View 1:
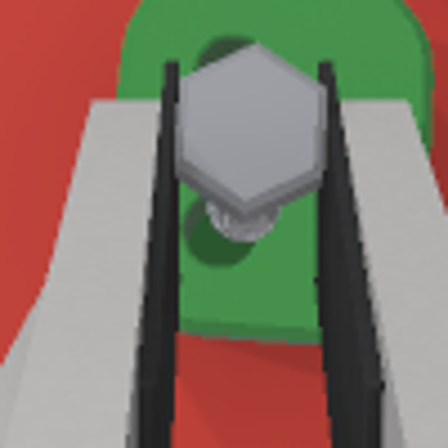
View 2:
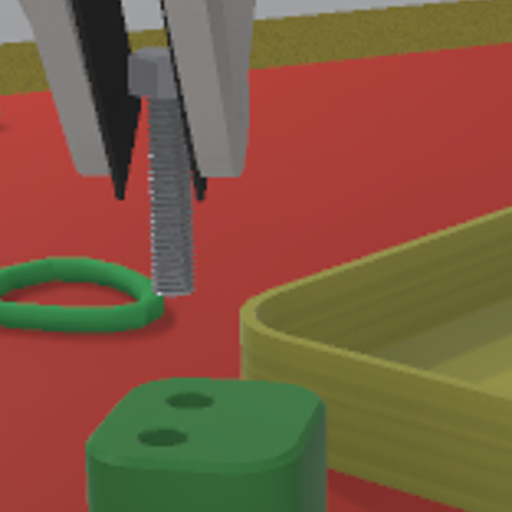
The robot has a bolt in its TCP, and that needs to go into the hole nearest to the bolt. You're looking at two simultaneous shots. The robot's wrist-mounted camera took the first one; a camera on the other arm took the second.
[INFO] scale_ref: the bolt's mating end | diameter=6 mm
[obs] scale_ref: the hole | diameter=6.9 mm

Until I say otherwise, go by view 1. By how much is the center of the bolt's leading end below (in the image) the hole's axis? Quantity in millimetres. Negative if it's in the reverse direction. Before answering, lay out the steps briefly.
Tip at (244, 206), hole at (220, 229)
Gap along the axis ≈ 20.9 mm
Pushed straight in, it lands at (241, 228)
Its miss has a component of 0.4 px up in the image
Scale that way ≈ 10.95 px/mm
Offset = 0.4 / 10.95 = 0.0 mm
=> 0.0
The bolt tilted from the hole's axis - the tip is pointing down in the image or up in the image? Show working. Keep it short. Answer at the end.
Tip at (244, 206)
30 mm back along its center line: (250, 131)
If it were straight, that would be at (250, 158)
The difference has a component of 27.2 px up in the image
At about 15.96 px/mm, that's 27.2 / 15.96 = 1.7 mm
Its top leans asin(1.7 / 30) = 3° that way, so its tip points down in the image
=> Down
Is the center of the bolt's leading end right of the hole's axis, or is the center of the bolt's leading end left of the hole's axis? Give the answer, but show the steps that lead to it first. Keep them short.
Tip at (244, 206), hole at (220, 229)
Gap along the axis ≈ 20.9 mm
Pushed straight in, it lands at (241, 228)
Its miss has a component of 21.2 px right
Scale that way ≈ 10.71 px/mm
Offset = 21.2 / 10.71 = 2.0 mm
=> Right
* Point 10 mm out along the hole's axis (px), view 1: (220, 219)
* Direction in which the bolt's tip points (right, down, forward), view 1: [-0.02, 0.36, 0.93]
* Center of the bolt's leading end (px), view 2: (173, 291)
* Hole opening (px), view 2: (164, 436)
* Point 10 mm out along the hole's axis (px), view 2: (161, 367)
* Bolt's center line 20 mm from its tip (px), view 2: (169, 143)
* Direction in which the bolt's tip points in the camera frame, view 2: [0.01, 0.96, 0.29]
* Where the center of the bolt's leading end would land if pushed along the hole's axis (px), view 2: (178, 436)
